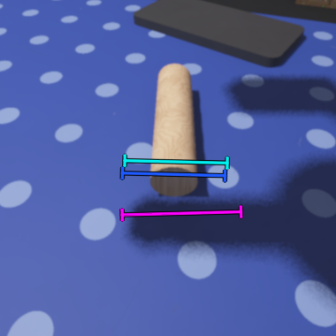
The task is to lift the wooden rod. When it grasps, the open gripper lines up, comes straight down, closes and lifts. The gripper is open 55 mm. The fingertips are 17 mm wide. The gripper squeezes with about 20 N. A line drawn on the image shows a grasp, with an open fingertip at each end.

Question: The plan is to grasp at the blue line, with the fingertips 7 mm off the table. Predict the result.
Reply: It's held firmly, and lifts cleanly.
